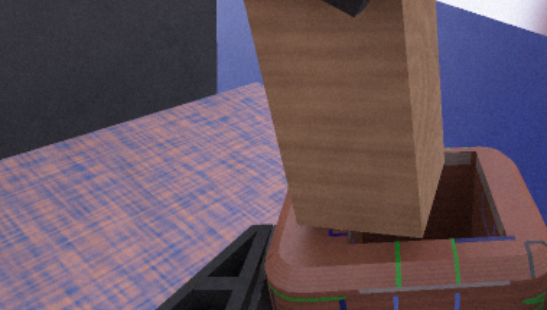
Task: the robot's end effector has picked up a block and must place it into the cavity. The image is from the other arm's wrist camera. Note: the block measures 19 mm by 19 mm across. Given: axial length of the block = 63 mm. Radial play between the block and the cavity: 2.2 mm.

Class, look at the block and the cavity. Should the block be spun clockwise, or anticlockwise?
anticlockwise
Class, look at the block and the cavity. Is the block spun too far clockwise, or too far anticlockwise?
clockwise
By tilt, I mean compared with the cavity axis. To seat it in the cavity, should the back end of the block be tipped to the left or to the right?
right
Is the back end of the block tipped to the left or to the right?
left
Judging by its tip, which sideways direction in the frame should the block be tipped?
Left
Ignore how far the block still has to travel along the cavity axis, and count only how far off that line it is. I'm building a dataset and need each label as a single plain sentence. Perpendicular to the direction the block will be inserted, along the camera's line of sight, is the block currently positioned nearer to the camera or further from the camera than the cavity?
It is positioned nearer to the camera.
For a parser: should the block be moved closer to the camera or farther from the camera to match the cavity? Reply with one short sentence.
It should be moved farther from the camera.
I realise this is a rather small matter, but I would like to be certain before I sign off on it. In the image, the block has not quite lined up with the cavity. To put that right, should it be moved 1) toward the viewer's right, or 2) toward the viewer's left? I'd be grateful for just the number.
1
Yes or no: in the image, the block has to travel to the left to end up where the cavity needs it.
No
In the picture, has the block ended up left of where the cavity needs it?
Yes
